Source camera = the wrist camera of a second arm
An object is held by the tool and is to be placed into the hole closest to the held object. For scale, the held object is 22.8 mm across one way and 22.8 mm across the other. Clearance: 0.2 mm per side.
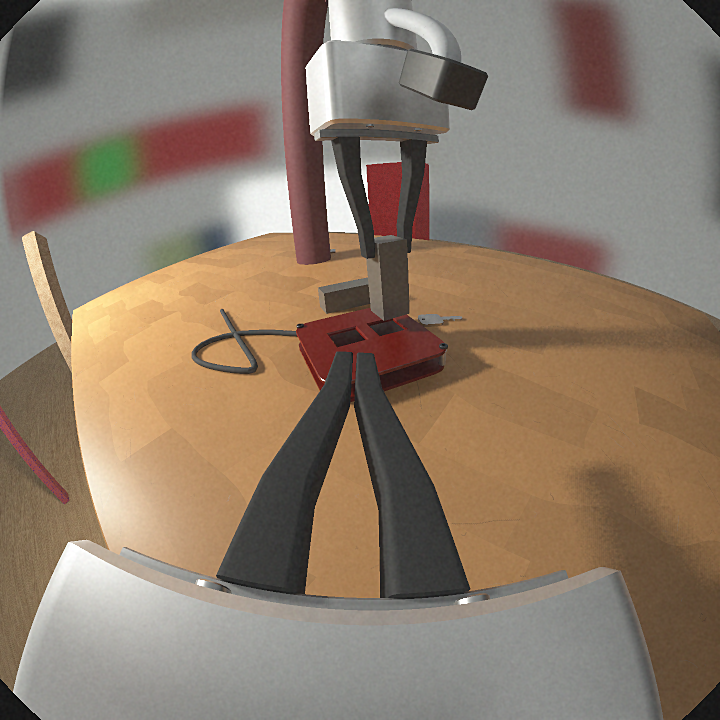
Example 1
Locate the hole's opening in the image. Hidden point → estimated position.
(386, 326)
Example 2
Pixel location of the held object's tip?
(389, 311)
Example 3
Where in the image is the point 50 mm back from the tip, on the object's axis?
(385, 250)
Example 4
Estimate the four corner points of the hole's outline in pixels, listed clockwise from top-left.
(367, 323), (392, 317), (406, 328), (380, 335)
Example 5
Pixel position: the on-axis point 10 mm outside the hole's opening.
(386, 314)
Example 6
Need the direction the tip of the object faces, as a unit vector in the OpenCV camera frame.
[0.10, 0.83, 0.55]
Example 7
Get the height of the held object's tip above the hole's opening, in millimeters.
10.3 mm
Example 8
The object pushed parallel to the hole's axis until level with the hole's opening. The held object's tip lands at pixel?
(390, 323)
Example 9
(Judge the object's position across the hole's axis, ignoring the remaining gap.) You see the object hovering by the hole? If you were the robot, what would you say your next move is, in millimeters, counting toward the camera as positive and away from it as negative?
+4.5 mm
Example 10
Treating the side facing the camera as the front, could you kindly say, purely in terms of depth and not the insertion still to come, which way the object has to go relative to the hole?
Toward the front
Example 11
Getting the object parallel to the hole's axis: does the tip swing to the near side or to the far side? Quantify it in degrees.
near side, 1°
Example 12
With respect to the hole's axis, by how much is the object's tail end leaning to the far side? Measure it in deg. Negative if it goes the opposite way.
-1
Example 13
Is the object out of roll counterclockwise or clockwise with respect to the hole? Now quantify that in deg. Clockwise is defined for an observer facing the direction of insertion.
counterclockwise, 1°
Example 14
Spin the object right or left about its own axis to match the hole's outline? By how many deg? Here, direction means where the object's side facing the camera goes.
left, 1°
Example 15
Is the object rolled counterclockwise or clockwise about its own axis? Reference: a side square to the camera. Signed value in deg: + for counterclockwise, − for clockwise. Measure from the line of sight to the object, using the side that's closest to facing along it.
28
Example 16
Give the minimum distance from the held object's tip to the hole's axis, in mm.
5.2 mm
